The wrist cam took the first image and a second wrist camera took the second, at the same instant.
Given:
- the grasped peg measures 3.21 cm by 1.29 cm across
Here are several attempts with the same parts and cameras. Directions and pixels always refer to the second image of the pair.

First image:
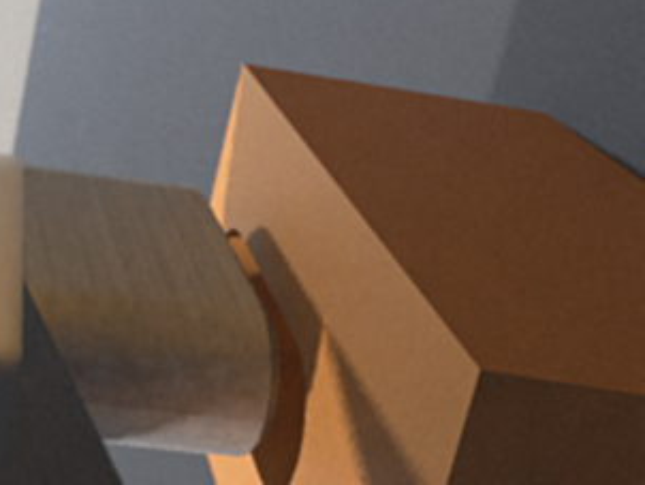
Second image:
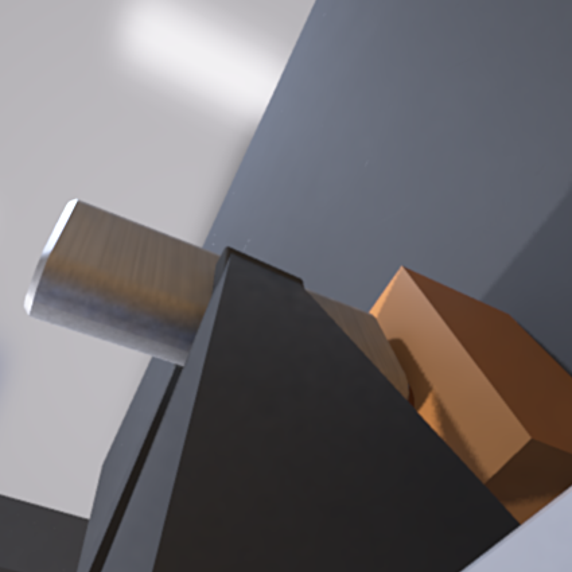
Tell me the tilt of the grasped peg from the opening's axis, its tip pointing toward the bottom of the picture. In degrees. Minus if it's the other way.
-2
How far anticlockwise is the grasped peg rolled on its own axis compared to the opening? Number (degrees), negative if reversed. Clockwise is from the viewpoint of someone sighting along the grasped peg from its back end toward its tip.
-3
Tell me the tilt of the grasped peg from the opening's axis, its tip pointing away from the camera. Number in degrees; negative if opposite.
3
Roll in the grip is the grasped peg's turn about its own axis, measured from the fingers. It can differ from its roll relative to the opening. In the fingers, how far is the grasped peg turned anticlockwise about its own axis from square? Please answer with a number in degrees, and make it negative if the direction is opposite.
0
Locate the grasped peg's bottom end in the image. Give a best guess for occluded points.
(376,367)
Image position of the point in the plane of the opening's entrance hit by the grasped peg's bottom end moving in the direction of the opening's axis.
(388,372)
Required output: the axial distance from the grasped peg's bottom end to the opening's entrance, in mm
3 mm

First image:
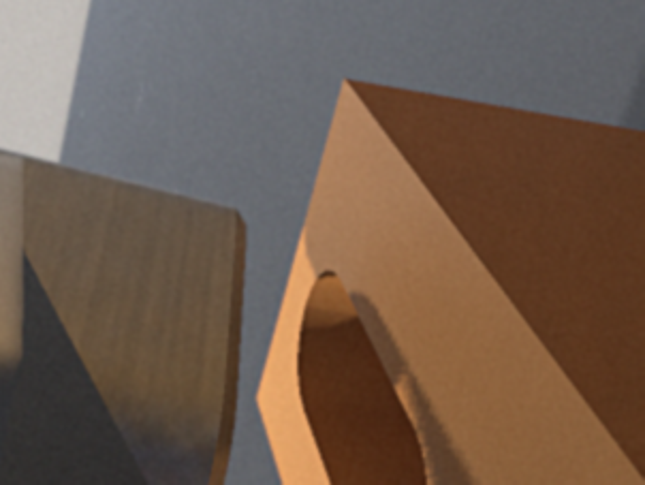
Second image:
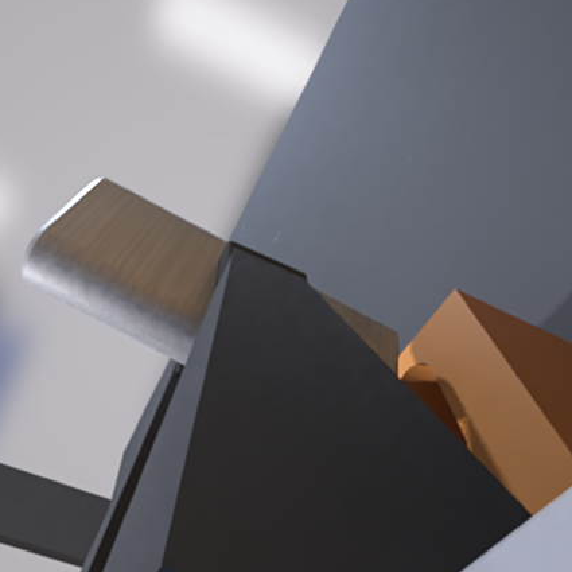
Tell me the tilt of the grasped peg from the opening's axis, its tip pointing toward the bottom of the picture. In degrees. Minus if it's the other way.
5
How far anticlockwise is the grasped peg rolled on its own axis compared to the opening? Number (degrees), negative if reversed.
-12
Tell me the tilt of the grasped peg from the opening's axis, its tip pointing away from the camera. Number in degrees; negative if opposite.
-8
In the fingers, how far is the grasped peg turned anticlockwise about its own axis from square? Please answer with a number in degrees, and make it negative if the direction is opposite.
-12
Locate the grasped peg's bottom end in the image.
(382,390)
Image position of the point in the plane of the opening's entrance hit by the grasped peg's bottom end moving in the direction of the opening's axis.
(419,405)
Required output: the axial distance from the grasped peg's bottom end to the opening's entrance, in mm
9 mm

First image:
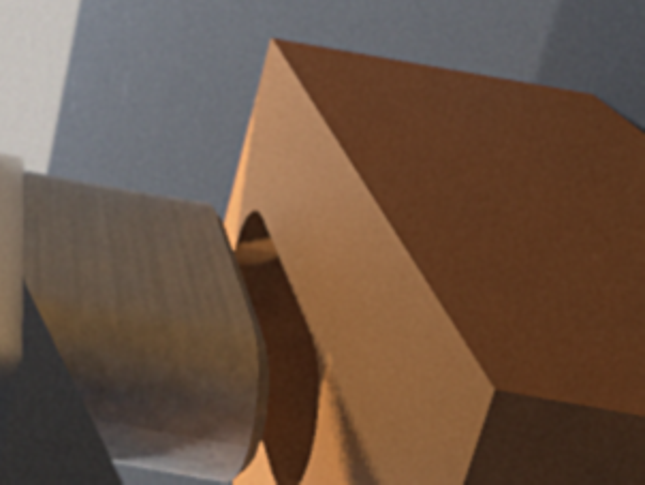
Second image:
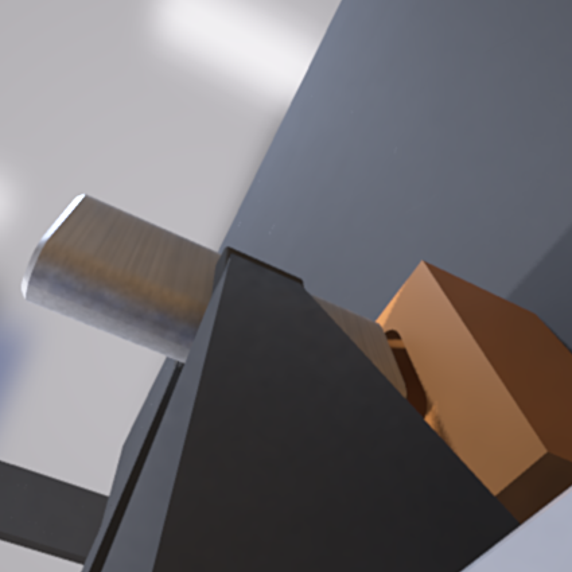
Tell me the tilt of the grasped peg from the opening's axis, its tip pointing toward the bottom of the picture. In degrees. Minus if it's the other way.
0
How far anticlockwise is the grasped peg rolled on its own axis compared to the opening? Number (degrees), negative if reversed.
0
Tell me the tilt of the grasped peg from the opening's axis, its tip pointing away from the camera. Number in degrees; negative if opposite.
0
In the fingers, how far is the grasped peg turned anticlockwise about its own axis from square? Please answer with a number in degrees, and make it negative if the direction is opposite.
0
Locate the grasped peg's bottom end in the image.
(379,377)
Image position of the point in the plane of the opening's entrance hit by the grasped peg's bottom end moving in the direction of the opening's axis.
(392,382)
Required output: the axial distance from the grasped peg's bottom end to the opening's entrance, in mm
3 mm

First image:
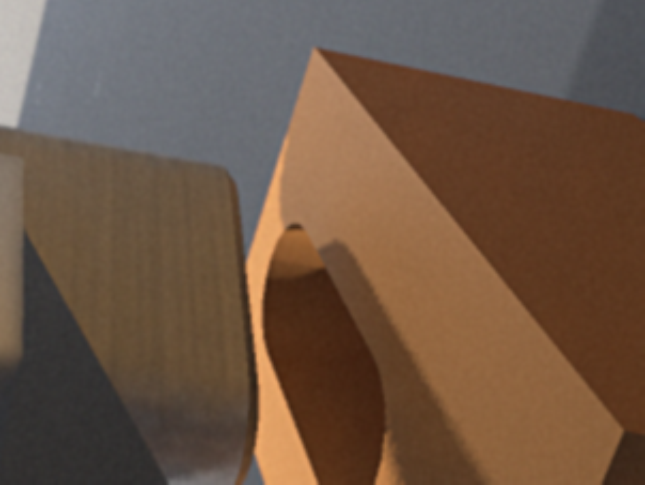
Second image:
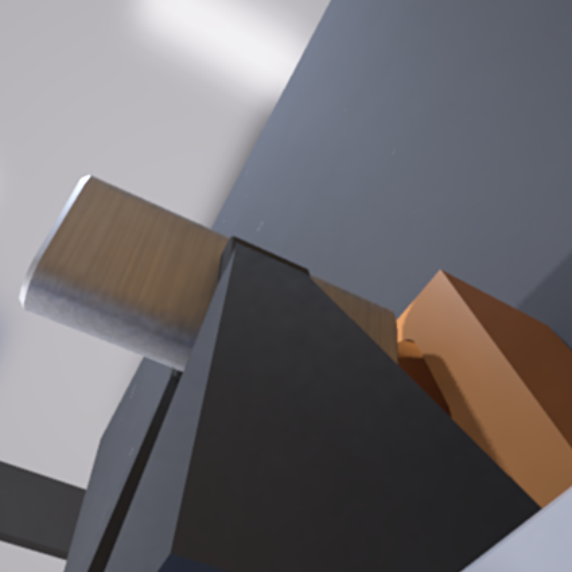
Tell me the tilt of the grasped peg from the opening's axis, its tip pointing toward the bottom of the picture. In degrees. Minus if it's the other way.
-1
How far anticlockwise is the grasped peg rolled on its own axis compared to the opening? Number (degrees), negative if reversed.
-21
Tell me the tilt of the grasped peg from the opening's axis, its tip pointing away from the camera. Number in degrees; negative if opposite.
-3
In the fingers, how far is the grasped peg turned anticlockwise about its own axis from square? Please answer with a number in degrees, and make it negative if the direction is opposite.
-21
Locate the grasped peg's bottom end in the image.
(382,373)
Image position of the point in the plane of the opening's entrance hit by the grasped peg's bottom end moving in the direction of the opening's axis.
(407,385)
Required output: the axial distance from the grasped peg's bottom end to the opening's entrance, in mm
7 mm

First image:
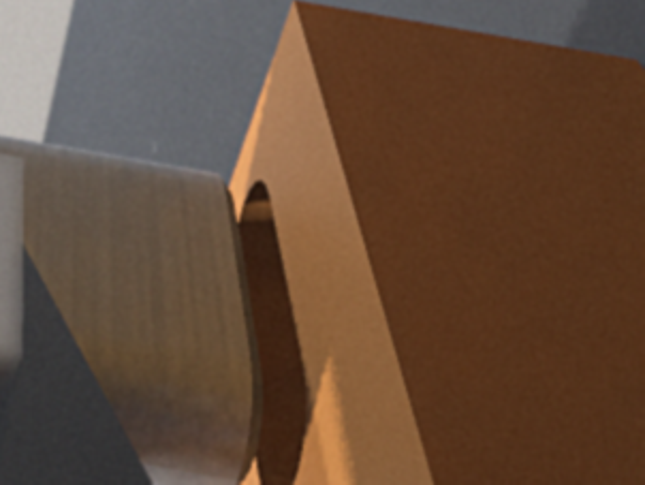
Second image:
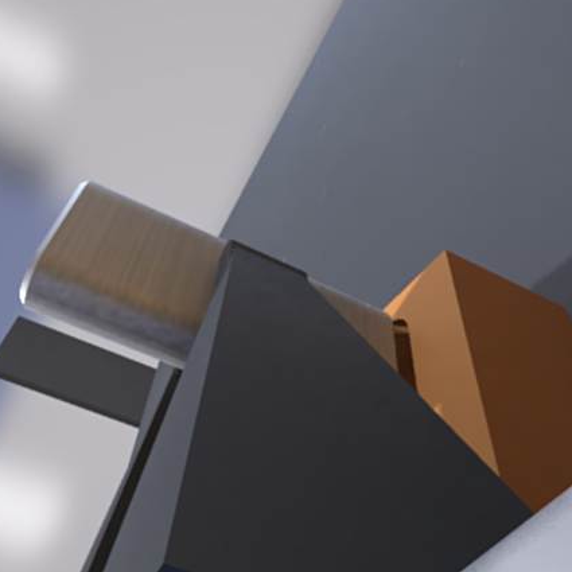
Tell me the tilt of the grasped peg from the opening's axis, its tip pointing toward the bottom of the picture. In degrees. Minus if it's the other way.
0
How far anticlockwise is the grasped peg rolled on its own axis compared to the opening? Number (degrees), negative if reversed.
0
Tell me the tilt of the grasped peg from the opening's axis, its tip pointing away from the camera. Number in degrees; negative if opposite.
0
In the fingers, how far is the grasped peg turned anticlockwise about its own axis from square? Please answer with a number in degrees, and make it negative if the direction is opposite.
-15
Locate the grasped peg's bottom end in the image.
(381,374)
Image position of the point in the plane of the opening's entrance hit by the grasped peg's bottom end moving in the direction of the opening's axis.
(393,379)
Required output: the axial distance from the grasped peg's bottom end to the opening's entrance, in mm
3 mm

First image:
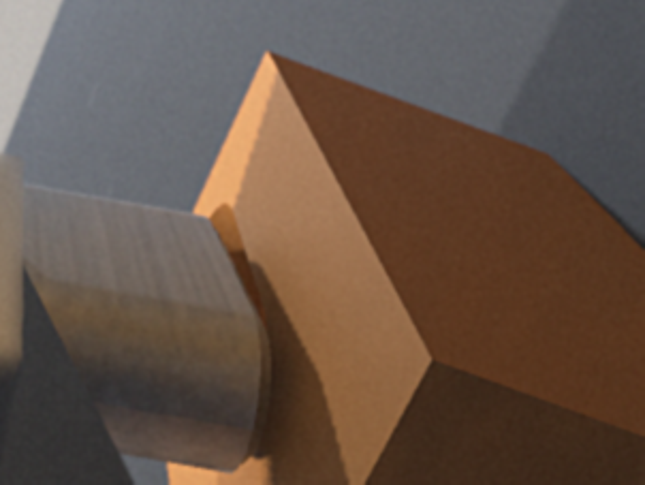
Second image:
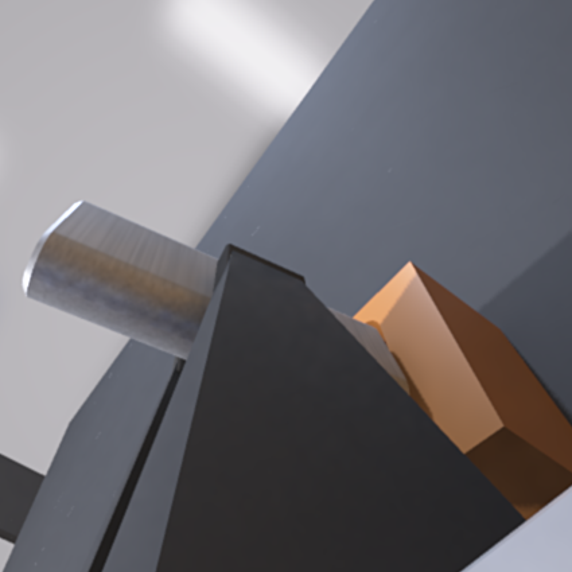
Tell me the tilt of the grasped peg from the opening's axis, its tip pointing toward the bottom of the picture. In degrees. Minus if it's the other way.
-10
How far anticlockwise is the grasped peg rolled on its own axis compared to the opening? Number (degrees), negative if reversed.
6
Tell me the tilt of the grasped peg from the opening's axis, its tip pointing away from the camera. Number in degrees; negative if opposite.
-3
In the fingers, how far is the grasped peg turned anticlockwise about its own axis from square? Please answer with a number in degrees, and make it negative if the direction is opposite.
6
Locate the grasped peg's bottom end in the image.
(378,378)
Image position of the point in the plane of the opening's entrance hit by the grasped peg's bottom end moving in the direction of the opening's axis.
(384,382)
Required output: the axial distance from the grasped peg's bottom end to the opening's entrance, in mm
2 mm
